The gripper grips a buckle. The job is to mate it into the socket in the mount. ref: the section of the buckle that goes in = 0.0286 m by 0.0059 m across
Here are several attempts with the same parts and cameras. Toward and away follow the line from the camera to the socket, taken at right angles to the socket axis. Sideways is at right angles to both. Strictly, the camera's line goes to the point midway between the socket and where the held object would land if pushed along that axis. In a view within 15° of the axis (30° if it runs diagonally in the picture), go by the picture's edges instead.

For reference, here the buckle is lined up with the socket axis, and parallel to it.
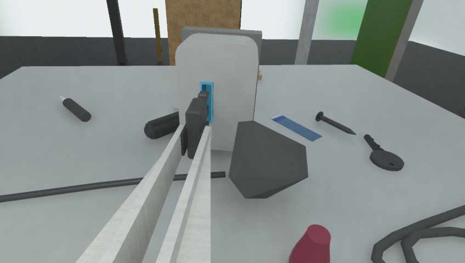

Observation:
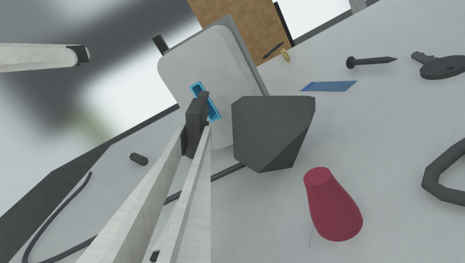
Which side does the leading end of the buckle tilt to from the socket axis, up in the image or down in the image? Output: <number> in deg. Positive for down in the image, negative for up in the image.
0

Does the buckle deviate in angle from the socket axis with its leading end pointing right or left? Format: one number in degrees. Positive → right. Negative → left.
-6

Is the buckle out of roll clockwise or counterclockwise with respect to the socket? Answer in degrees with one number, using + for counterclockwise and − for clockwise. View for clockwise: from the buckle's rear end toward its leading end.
-31

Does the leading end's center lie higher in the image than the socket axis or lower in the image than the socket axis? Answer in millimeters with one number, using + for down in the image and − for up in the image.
-2

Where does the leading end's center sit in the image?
[204, 108]

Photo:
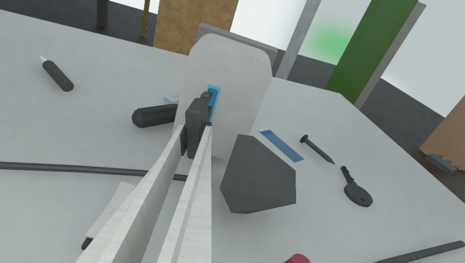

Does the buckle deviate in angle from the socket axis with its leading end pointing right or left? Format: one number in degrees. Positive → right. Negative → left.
4

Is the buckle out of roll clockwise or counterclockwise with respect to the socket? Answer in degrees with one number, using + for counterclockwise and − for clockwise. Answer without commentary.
15

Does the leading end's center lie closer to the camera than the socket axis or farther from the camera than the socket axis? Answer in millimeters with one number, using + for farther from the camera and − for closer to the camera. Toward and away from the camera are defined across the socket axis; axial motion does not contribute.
0

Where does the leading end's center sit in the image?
[207, 109]

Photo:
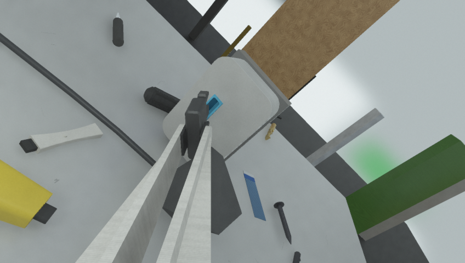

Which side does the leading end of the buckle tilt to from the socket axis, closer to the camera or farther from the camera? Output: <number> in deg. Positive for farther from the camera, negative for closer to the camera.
11

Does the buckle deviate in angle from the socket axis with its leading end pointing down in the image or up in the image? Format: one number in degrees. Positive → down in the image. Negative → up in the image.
-22

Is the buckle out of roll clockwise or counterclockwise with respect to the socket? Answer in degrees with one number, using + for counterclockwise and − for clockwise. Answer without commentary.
40

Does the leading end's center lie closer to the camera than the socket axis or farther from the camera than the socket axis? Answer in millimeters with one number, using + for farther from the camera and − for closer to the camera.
-7

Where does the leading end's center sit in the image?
[204, 108]

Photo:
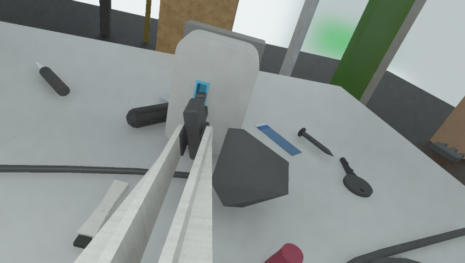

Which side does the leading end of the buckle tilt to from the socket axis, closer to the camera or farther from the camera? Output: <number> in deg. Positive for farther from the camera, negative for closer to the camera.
2

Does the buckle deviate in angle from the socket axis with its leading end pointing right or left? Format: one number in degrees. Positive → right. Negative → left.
0

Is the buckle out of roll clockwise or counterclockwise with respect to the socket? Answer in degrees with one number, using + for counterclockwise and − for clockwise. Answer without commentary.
17

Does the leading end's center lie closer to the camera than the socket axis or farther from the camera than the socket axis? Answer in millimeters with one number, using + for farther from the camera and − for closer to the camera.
1

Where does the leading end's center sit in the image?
[203, 109]
